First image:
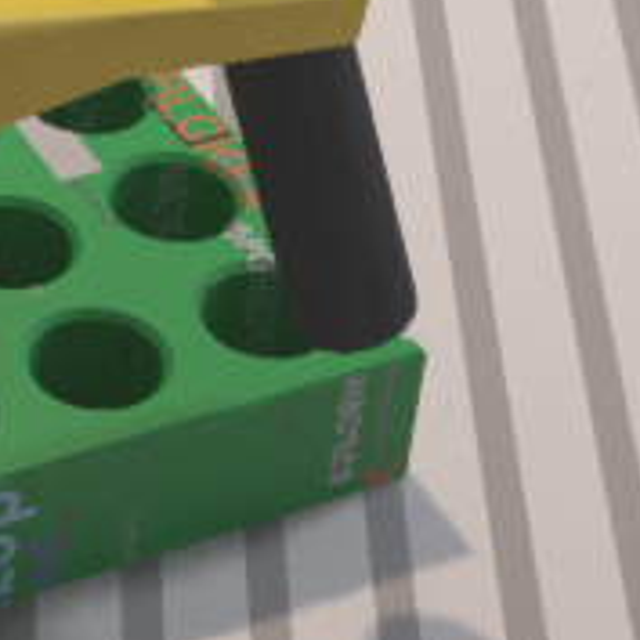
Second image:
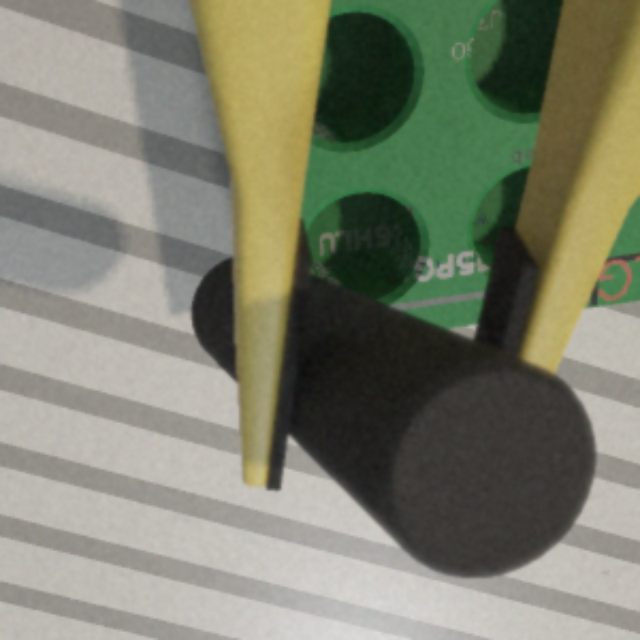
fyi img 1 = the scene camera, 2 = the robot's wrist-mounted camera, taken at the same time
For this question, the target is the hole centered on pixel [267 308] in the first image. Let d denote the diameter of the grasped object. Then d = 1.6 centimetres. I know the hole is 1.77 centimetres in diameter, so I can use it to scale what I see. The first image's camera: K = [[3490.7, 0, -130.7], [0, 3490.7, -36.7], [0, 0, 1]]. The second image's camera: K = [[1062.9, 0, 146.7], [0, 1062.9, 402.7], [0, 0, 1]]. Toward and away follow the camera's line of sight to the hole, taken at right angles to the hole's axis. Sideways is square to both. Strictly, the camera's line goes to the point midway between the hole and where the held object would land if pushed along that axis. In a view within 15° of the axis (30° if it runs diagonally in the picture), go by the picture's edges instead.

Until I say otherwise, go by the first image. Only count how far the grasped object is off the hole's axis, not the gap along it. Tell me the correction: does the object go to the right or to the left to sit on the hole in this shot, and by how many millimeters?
To the left, 11 millimeters

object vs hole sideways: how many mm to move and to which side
11 mm, left

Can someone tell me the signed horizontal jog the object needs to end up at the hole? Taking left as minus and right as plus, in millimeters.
-11 mm

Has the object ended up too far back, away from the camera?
No

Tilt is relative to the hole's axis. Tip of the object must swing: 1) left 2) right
1

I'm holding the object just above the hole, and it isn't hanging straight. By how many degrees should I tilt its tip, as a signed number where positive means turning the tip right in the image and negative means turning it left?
-18°

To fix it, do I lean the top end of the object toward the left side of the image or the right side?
Right side
